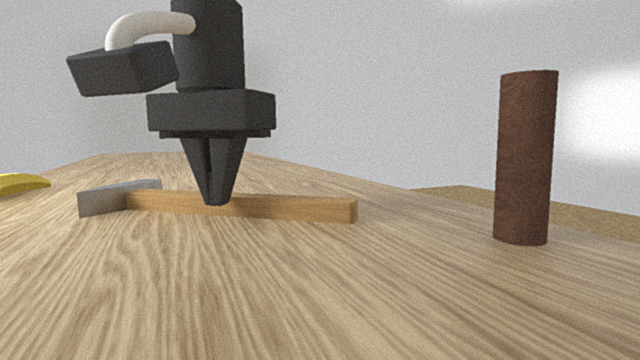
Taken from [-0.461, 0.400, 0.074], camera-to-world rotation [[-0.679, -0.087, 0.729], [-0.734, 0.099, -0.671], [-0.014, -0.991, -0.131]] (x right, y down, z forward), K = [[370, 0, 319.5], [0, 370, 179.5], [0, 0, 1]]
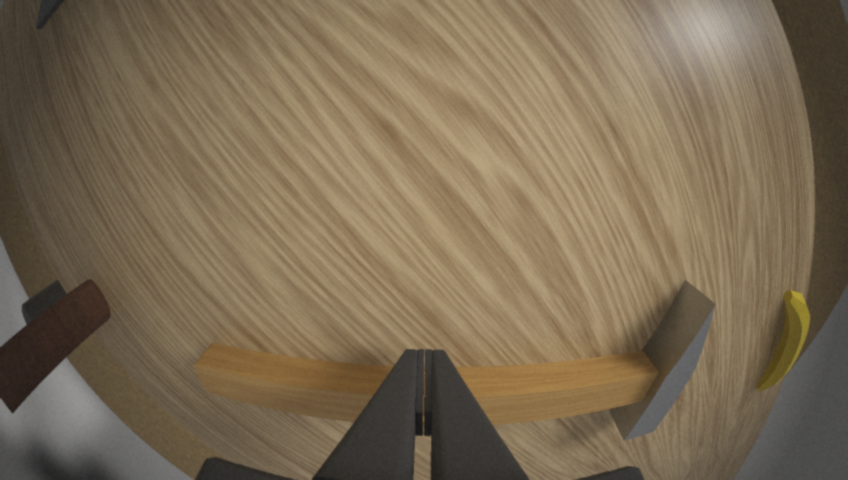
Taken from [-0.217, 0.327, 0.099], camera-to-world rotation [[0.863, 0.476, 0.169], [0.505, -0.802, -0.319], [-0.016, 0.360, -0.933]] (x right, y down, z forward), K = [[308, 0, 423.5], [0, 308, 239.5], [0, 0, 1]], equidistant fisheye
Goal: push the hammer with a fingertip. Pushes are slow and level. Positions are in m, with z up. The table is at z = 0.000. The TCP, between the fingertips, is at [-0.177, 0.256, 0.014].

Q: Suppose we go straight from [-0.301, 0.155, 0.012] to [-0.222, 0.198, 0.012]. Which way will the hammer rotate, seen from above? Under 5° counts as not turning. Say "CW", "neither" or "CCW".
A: neither
